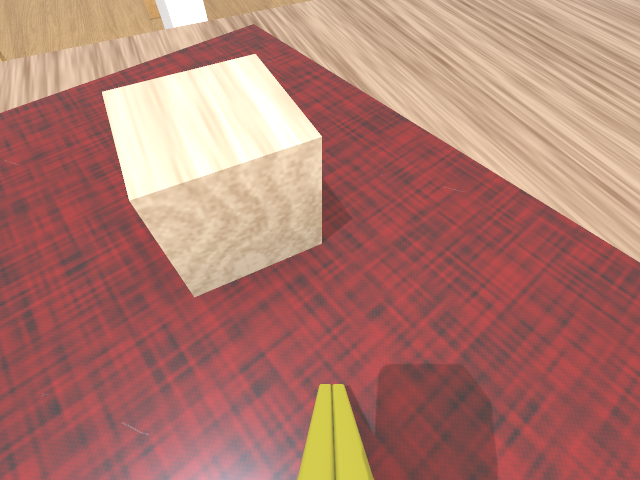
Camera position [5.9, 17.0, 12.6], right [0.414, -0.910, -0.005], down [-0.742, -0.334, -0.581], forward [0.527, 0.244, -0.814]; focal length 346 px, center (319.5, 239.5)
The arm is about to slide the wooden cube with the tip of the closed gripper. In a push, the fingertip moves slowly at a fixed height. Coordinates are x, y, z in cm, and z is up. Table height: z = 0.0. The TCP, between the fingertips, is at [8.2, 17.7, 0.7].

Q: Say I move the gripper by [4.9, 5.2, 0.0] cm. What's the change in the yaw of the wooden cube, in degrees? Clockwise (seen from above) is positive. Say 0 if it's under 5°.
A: -6

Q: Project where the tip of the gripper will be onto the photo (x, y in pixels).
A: [264, 230]

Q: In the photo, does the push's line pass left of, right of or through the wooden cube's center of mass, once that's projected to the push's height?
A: Right of it

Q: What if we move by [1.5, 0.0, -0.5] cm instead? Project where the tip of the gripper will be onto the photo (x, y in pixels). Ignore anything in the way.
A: [348, 355]

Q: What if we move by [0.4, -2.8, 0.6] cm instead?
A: [424, 416]
